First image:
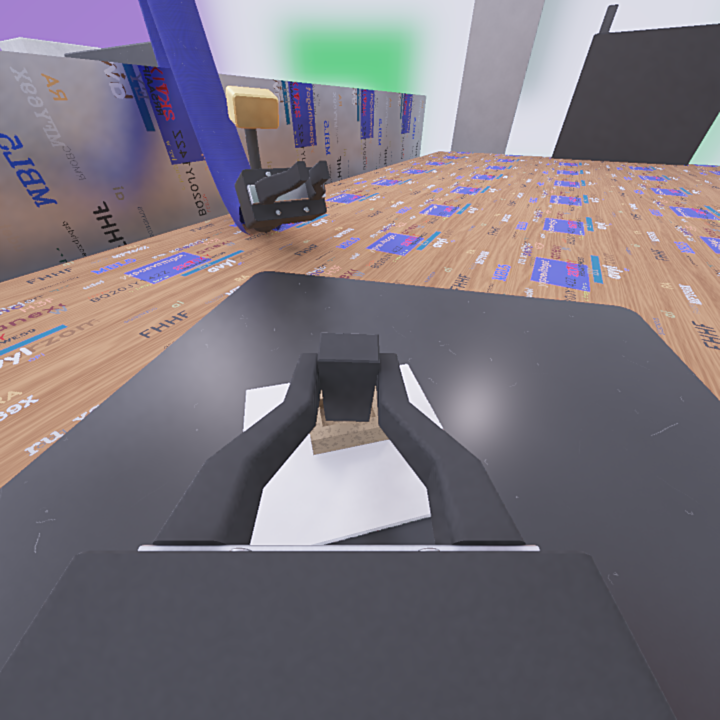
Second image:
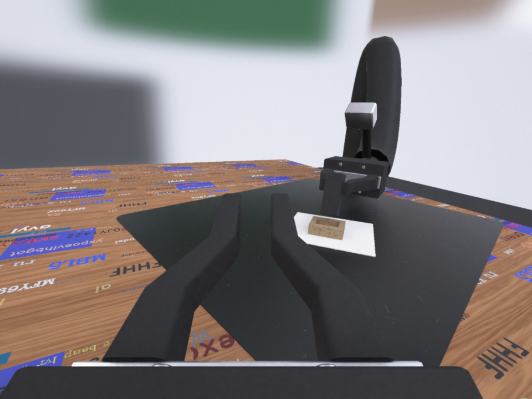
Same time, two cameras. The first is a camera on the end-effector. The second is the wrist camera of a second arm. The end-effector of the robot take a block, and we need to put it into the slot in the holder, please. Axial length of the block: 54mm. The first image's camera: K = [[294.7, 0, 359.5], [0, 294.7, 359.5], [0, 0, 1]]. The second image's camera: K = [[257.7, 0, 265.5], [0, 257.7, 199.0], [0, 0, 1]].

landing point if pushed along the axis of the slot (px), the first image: (348, 420)
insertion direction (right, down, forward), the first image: [0.00, 0.76, 0.65]
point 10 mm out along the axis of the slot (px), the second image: (328, 215)
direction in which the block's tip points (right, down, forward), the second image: [-0.15, 0.99, 0.04]
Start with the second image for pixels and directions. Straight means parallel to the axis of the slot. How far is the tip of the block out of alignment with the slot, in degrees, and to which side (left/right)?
2.5 degrees, left
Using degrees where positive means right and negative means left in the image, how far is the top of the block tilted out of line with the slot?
2.5°
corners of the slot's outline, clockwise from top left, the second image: (317, 218), (339, 221), (338, 227), (315, 223)
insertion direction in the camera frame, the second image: [-0.04, 0.96, 0.29]
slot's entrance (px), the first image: (346, 407)
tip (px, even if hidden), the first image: (347, 410)
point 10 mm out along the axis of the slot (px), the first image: (345, 394)
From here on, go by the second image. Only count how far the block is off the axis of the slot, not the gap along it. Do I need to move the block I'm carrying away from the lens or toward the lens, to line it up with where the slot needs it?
I need to move it toward the lens.
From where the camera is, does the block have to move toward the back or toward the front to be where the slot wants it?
front
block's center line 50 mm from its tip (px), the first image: (349, 353)
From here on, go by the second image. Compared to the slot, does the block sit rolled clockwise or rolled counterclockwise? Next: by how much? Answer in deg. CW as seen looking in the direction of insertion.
clockwise, 13.5 degrees
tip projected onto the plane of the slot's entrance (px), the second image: (328, 220)
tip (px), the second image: (329, 214)
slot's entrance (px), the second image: (327, 222)
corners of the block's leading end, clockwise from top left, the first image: (328, 399), (367, 400), (367, 421), (326, 420)
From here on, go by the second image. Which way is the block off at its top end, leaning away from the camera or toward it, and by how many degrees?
Away from the camera, 15.8°
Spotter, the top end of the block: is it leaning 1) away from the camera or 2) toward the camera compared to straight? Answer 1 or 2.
1
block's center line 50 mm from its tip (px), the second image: (335, 176)
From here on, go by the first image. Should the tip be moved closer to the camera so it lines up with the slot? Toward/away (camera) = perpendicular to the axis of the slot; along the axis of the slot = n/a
no
